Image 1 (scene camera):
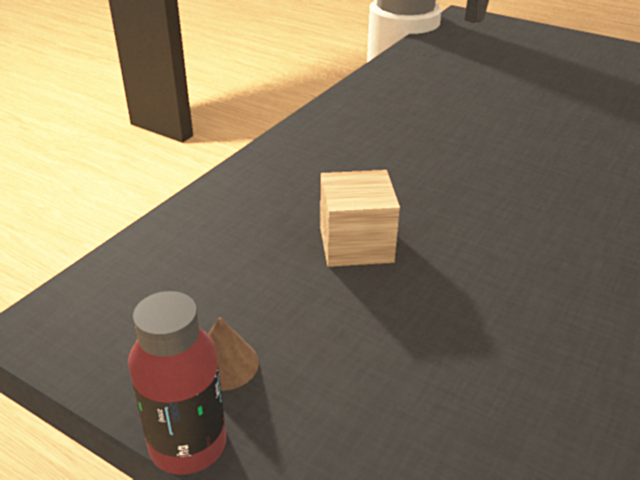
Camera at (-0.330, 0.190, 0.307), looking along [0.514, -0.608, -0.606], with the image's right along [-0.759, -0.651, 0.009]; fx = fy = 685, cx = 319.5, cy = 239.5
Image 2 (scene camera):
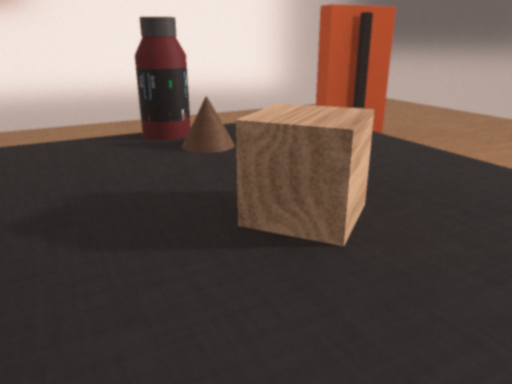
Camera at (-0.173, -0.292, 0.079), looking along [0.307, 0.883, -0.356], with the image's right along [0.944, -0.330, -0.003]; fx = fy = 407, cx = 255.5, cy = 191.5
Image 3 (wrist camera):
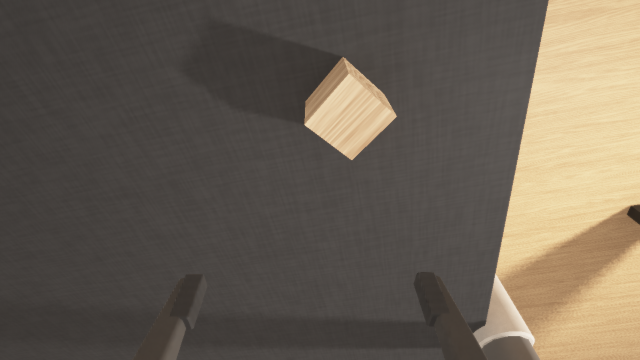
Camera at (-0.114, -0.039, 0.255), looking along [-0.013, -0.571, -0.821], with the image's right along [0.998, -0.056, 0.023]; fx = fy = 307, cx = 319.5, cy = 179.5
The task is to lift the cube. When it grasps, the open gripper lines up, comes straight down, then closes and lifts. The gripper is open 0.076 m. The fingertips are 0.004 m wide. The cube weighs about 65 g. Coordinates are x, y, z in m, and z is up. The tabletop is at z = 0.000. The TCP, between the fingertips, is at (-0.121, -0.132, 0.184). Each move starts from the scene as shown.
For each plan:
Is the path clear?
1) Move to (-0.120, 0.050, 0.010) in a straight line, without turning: No
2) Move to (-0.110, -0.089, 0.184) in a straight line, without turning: Yes
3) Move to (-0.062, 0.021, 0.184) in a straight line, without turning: Yes
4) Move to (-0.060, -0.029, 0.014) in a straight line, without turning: Yes
